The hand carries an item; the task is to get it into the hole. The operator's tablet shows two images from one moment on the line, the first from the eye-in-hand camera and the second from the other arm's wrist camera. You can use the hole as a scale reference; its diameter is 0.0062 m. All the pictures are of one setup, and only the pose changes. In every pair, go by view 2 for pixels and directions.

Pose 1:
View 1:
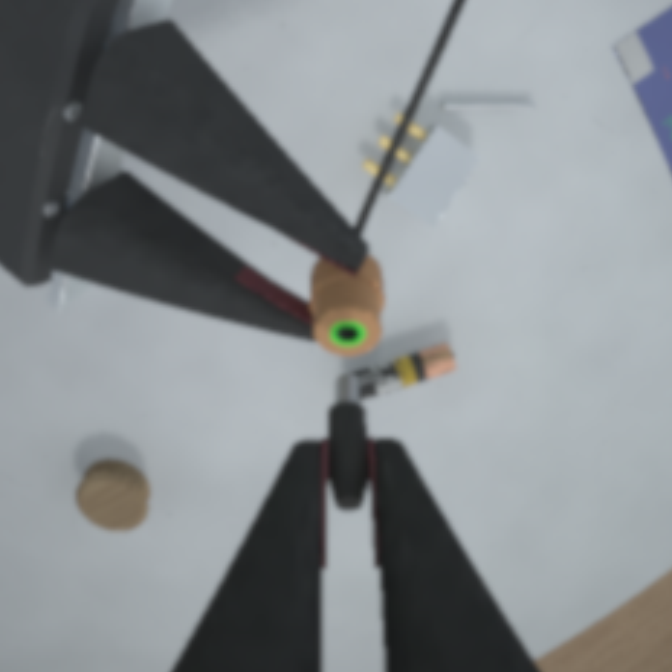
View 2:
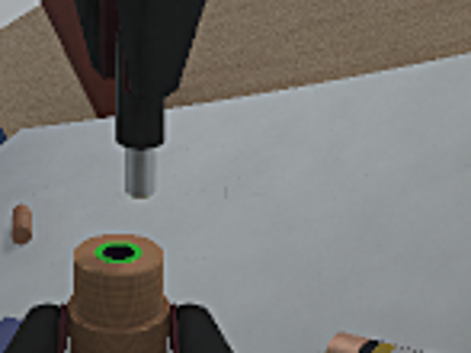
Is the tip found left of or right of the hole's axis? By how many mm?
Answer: Right, 4 mm
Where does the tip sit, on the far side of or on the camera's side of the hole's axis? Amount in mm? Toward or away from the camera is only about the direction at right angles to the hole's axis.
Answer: Far side, 1 mm
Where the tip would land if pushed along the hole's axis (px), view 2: (139, 249)

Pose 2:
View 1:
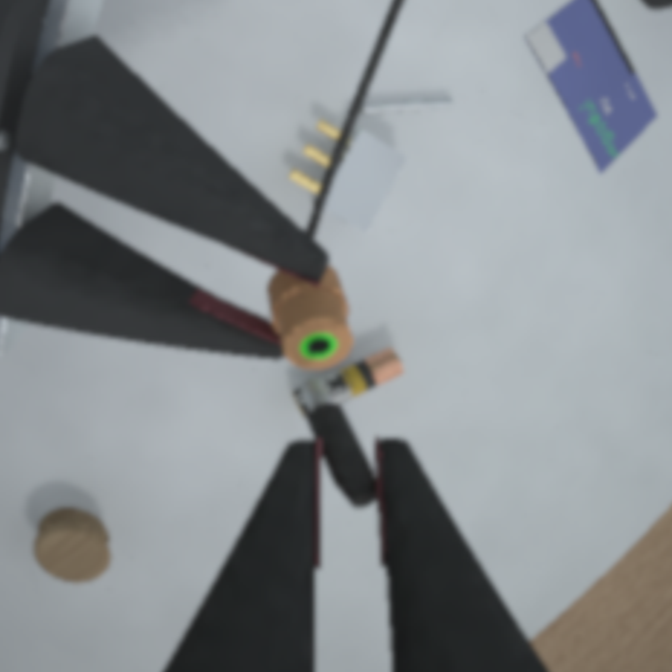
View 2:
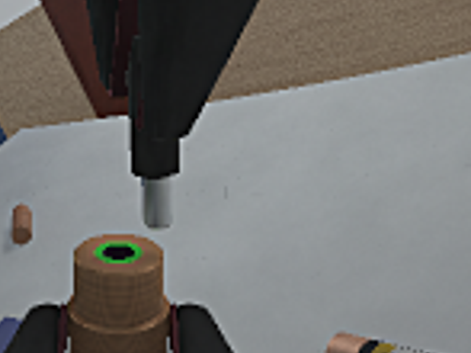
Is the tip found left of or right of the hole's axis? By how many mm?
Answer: Right, 8 mm
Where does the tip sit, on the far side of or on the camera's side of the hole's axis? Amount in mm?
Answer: 0 mm
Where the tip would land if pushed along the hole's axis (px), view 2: (157, 253)

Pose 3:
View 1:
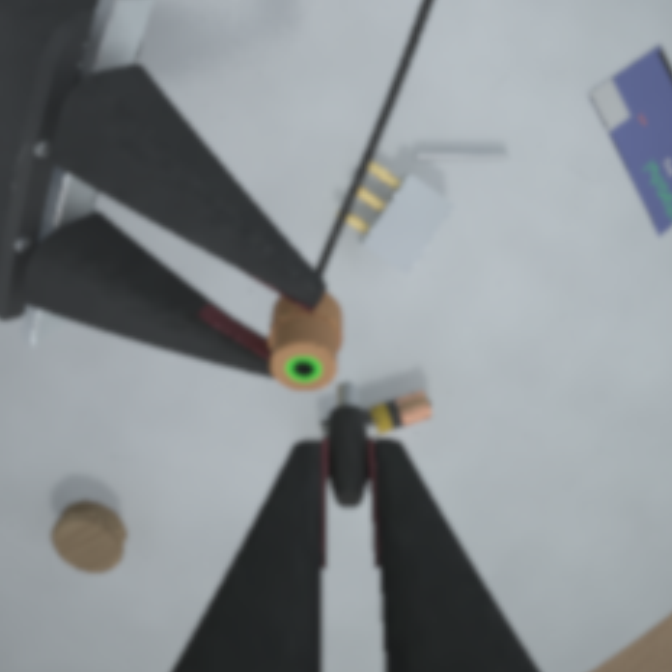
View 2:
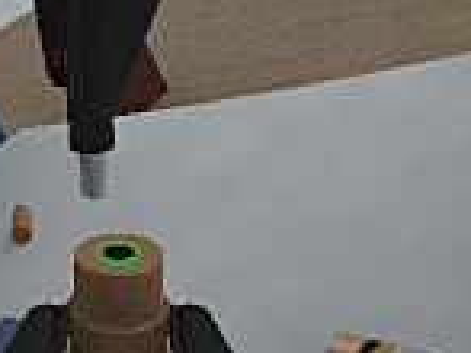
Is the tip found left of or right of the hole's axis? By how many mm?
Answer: Left, 5 mm
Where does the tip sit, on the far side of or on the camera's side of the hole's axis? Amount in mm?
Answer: Far side, 10 mm
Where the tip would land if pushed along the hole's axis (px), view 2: (95, 230)

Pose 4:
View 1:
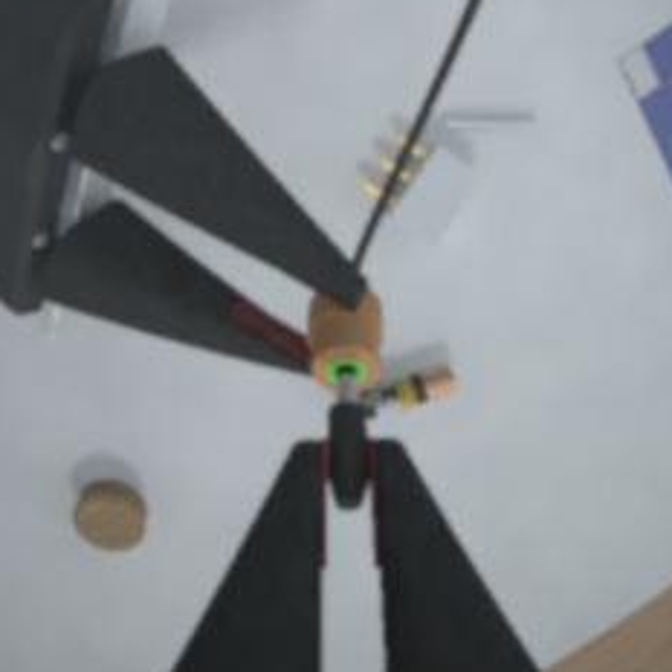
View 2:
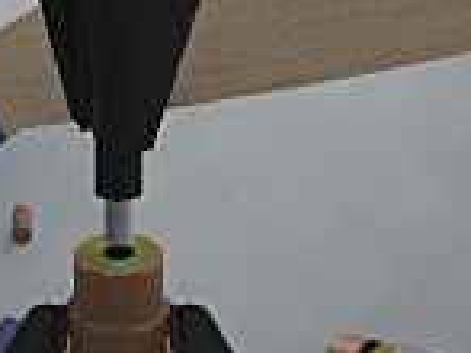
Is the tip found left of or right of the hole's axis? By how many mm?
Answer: 0 mm
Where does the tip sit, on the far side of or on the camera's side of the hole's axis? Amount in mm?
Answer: 0 mm
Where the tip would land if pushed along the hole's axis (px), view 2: (118, 252)

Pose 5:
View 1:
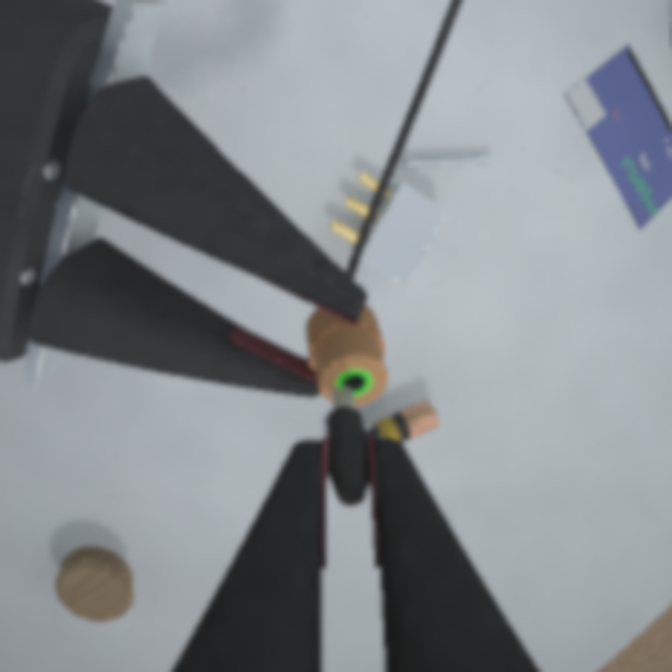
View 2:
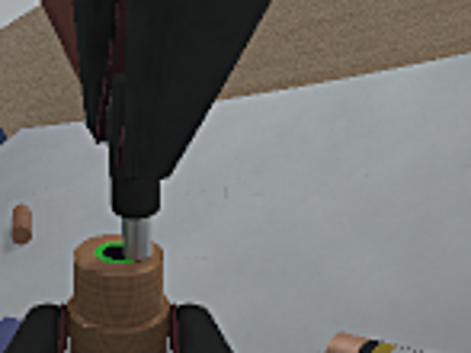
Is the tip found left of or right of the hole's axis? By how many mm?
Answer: Right, 4 mm
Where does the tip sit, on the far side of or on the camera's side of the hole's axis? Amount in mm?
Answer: Camera's side, 2 mm
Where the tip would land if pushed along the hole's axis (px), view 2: (137, 256)
